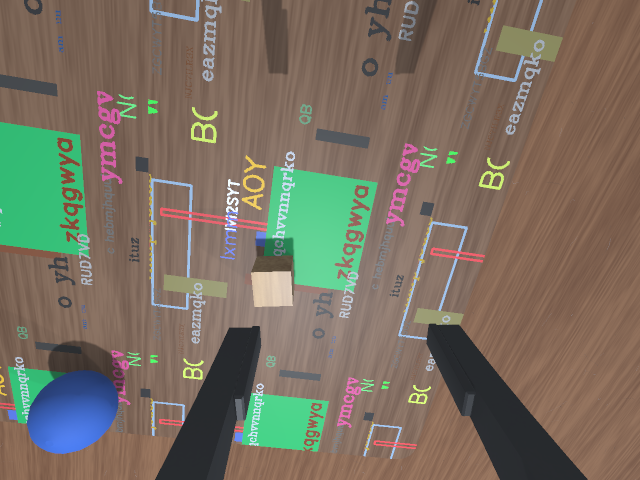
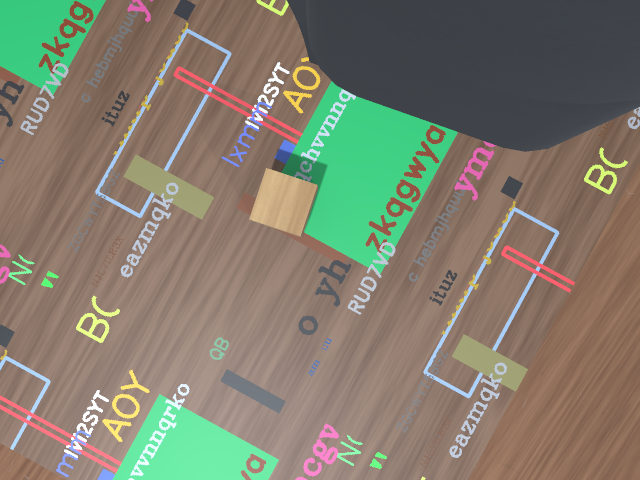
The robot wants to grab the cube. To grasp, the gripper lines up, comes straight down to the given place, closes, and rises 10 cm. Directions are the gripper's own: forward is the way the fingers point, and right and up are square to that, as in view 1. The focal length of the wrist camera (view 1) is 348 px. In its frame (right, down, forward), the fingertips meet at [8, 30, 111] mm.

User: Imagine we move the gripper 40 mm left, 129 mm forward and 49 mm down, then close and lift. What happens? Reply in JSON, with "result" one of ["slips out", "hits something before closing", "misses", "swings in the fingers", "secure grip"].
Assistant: {"result": "secure grip"}
